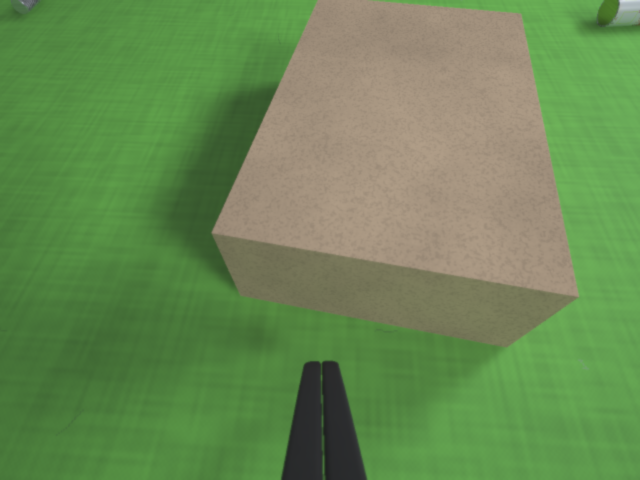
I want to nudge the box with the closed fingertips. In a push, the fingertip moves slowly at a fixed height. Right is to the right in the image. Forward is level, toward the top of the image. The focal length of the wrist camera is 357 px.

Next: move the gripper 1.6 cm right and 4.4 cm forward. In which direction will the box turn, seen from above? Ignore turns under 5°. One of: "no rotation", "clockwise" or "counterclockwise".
no rotation

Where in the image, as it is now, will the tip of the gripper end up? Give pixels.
(360, 254)

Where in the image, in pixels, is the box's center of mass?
(395, 139)

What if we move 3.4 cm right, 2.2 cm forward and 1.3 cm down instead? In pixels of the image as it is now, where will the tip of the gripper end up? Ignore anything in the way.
(405, 318)
